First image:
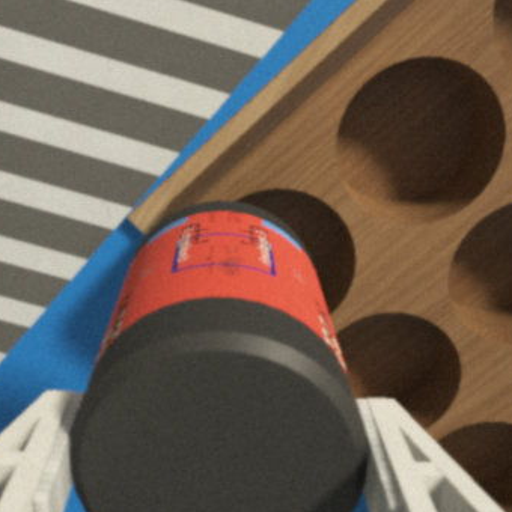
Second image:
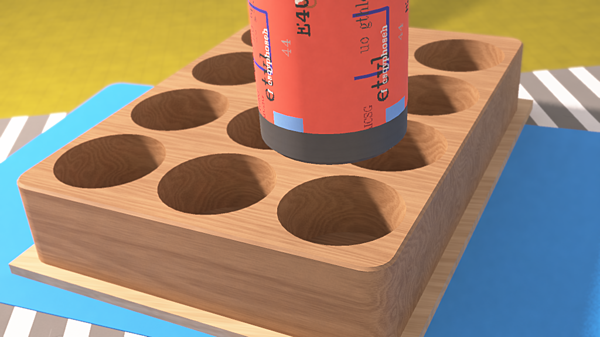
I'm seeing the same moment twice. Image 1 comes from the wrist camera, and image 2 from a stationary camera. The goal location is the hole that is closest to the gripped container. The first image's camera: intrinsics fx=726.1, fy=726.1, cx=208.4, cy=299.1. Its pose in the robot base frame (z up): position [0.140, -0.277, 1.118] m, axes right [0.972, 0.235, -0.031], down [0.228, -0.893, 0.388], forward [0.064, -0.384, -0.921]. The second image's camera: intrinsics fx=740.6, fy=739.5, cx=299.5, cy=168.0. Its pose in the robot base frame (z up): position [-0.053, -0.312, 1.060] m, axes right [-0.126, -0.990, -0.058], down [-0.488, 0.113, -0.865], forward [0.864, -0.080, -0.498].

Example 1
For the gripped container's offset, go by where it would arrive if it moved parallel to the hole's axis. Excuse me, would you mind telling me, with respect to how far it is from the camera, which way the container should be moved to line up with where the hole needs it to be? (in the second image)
Farther from the camera
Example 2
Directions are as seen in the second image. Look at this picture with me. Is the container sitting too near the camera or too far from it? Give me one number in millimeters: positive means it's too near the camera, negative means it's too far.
+18 mm
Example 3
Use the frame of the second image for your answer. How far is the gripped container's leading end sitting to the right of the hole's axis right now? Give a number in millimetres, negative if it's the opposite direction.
-1
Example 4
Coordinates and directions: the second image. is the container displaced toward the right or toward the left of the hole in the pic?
toward the left
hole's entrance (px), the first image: [277, 265]
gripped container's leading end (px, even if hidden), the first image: [221, 289]
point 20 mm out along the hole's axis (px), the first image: [281, 290]
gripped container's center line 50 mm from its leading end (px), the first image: [219, 392]
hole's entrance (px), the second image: [341, 207]
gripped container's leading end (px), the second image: [333, 132]
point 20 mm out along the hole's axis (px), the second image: [339, 160]
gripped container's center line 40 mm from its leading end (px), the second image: [328, 9]
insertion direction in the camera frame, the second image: [0.06, 0.87, 0.50]
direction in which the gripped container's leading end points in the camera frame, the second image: [0.06, 0.87, 0.49]
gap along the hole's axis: 40 mm
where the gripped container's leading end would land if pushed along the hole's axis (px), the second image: [338, 236]
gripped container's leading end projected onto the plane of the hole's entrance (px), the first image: [223, 238]
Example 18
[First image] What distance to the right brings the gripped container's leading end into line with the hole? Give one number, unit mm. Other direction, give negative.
+15
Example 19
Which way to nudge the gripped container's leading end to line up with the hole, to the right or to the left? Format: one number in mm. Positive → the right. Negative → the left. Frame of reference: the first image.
+15
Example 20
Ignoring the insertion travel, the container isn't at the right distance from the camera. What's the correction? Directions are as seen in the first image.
Move it farther from the camera.
